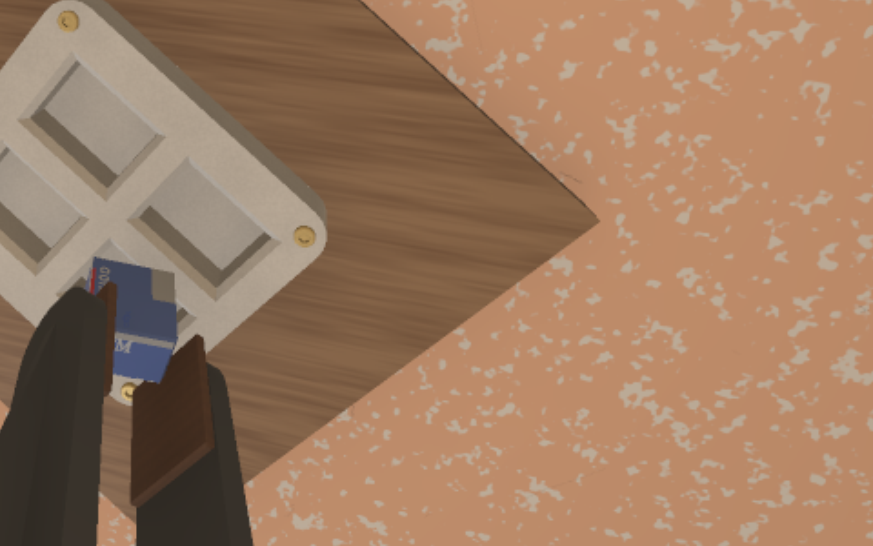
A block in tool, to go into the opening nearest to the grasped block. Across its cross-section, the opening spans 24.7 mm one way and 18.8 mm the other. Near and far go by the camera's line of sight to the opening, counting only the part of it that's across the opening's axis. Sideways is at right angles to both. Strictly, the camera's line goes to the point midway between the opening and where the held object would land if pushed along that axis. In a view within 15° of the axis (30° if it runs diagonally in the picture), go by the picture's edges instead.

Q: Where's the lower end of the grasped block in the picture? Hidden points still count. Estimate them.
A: (127, 284)
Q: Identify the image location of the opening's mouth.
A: (124, 305)
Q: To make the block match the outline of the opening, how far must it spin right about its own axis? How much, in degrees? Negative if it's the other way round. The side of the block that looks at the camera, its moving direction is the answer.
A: 24
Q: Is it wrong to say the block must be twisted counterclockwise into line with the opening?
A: Yes
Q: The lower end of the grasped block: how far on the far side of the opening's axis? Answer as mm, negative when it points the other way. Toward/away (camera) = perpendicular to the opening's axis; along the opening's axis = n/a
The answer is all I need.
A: -9
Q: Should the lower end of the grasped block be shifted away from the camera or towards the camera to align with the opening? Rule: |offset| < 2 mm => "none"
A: Away
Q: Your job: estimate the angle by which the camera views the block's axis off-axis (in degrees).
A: 41°
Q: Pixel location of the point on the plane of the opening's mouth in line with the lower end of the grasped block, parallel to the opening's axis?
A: (133, 273)
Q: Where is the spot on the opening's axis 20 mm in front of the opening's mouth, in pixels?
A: (98, 354)
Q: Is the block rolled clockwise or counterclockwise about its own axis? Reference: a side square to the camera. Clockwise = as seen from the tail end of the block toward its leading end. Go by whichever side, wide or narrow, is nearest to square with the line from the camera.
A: Clockwise
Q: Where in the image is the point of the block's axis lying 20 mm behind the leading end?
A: (125, 351)
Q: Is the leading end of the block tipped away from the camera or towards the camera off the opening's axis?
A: Towards
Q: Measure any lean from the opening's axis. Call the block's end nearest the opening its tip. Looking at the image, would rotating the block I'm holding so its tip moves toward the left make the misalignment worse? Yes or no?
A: Yes
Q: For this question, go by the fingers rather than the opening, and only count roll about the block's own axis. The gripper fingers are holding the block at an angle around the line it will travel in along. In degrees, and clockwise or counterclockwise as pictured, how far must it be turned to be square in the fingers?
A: 24 degrees, clockwise
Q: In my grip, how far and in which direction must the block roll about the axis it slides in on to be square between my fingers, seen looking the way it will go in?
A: 24° clockwise
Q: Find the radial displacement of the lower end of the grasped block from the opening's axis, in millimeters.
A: 9 mm
